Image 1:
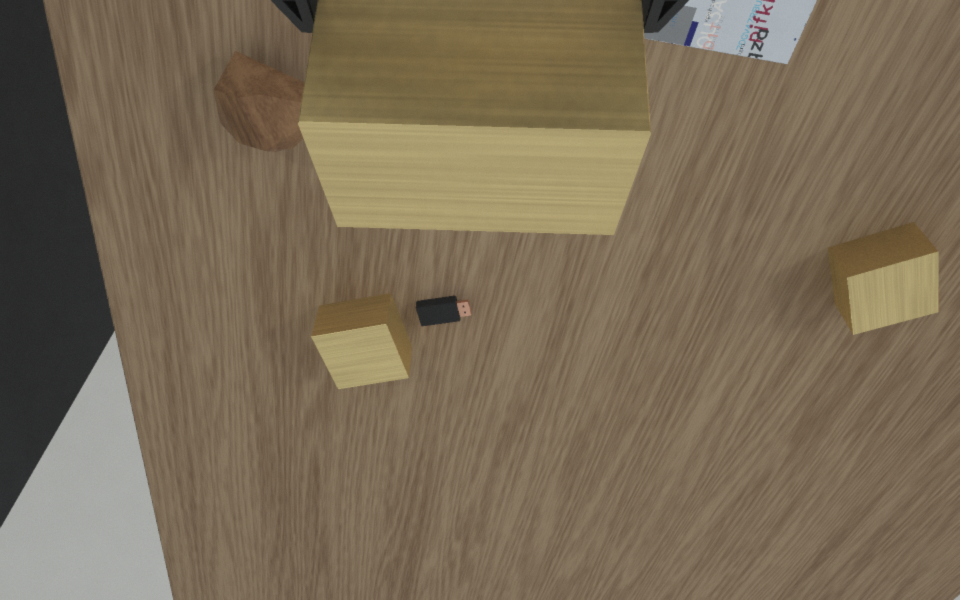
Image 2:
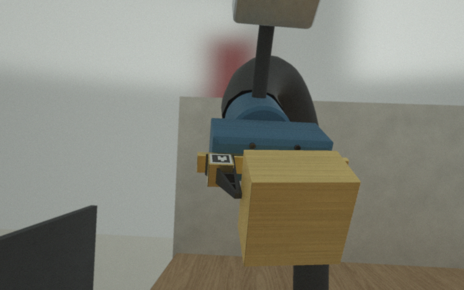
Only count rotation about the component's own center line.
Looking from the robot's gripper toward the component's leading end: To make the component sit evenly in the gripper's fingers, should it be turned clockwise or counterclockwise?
Counterclockwise
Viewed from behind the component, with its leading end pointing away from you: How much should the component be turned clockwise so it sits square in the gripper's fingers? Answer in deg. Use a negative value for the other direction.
-2
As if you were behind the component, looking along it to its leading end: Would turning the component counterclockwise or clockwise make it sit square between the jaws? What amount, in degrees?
Counterclockwise, 2°
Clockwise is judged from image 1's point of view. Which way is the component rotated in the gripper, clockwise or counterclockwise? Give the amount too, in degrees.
Clockwise, 2°
